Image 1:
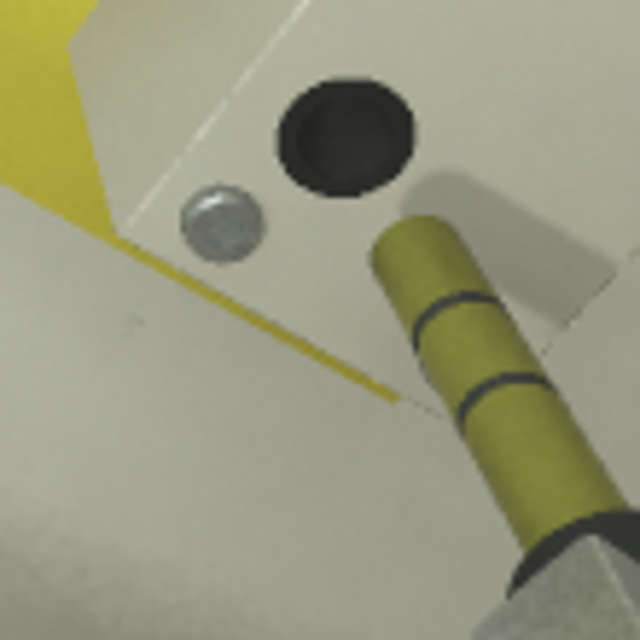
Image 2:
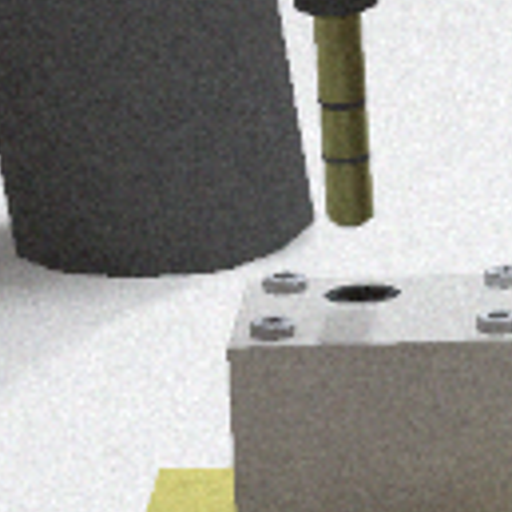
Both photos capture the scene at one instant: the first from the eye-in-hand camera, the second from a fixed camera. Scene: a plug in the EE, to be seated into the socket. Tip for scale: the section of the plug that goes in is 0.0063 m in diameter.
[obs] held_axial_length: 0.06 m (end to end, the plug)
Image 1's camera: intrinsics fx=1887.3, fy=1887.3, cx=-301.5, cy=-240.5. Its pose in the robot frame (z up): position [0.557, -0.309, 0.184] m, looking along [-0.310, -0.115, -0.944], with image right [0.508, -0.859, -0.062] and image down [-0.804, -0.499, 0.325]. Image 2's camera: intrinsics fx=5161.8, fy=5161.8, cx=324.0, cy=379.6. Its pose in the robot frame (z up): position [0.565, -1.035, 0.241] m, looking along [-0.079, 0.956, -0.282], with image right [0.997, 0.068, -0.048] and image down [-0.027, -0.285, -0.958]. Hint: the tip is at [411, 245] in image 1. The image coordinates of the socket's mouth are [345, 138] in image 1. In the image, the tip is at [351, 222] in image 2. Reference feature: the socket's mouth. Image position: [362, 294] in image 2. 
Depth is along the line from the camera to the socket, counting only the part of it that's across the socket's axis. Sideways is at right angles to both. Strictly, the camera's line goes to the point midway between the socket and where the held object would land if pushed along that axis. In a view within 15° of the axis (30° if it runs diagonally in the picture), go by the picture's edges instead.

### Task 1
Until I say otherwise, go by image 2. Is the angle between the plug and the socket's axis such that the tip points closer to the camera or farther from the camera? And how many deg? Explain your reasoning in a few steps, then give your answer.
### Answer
If it were straight, the plug would be seen about 75° from end-on
It's seen about 70° from end-on
Its rear end leans 75 - 70 = 5° closer to the camera, so its tip points farther from the camera
Answer: farther, 5°
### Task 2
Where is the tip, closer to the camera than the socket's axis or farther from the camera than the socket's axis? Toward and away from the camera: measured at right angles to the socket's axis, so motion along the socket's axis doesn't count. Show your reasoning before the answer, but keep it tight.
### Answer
Image 2: tip at [351, 222], socket at [362, 294]
Image 1: tip at [411, 245], socket at [345, 138]
Let g be the gap along the axis, d the offset away from image 2's camera, and s the offset to the right in image 2
s ≈ -1.0 mm
In image 2 it looks 9.5 mm out along the axis: 0.96 g + 0.27 d = 9.5
In image 1 it looks 8.1 mm out along the axis: 0.55 g - 0.69 d - 0.47 s = 8.1
Solving: g = 10.6 mm, d = -2.6 mm
Answer: closer
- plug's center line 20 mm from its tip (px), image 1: [533, 455]
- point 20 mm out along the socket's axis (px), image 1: [428, 300]
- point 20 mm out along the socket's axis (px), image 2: [355, 147]
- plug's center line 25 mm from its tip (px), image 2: [338, 40]
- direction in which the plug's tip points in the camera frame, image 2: [0.06, 0.93, 0.36]
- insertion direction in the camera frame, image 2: [0.05, 0.96, 0.28]
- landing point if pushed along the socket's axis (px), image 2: [354, 299]
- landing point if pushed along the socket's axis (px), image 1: [369, 164]
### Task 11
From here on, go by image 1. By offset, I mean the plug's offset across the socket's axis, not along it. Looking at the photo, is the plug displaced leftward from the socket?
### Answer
No
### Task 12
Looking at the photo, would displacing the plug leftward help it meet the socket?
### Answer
Yes
